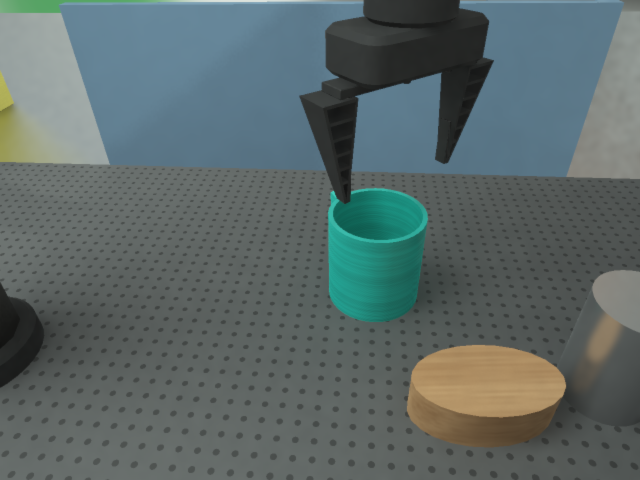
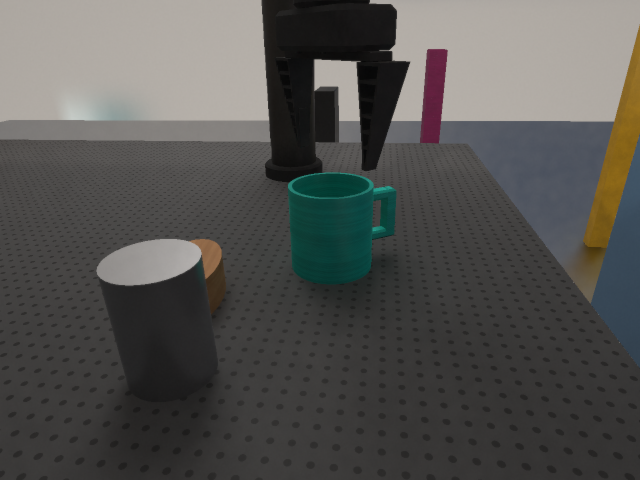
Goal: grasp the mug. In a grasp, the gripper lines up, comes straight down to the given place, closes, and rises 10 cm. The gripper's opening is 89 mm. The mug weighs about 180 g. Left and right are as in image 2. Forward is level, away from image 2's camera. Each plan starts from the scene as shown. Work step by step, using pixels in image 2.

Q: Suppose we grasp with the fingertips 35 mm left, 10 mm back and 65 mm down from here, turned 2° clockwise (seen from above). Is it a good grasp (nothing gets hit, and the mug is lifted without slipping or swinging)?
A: Open fingertips: (271, 218) and (319, 254)
Their height above the table: 41 mm
Way in: clear.
The fingers overlap it by 37 mm from their tips.
They meet a corner or a slope.
That's too steep for friction to hold.
Answer: No

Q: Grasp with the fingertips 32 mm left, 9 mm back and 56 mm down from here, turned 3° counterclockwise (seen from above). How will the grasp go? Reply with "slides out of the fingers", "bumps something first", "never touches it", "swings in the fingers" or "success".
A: Open fingertips: (270, 210) and (326, 243)
Their height above the table: 50 mm
Way in: clear.
The fingers overlap it by 29 mm from their tips.
They meet a corner or a slope.
That's too steep for friction to hold.
Answer: slides out of the fingers

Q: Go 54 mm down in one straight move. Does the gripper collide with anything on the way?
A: Path of the gripper's tip: (332, 156) to (333, 217)
Height above the table: 106 mm to 52 mm
After 28 mm, a finger hits the mug at (301, 177).
Answer: Yes

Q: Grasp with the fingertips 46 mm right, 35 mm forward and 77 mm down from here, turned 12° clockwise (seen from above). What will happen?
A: Open fingertips: (360, 210) and (403, 244)
Their height above the table: 28 mm
Way in: clear.
The fingers overlap it by 38 mm from their tips.
Width at the pads: 12 mm
Once gripped, the pads press on it head-on.
Weight: about 180 g
Center of mass: (337, 230), 49 mm horizontally from the middle of where it's gripped
The pads can hold that.
Answer: It's held firmly, and lifts cleanly.

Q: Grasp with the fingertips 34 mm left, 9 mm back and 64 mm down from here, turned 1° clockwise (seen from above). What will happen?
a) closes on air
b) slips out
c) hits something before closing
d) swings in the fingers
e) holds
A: Open fingertips: (271, 216) and (320, 252)
Their height above the table: 42 mm
Way in: clear.
The fingers overlap it by 36 mm from their tips.
They meet a corner or a slope.
That's too steep for friction to hold.
Answer: b

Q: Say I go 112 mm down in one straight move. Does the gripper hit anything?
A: Path of the gripper's tip: (332, 156) to (333, 275)
Height above the table: 106 mm to -6 mm
After 28 mm, a finger hits the mug at (301, 177).
Answer: Yes.
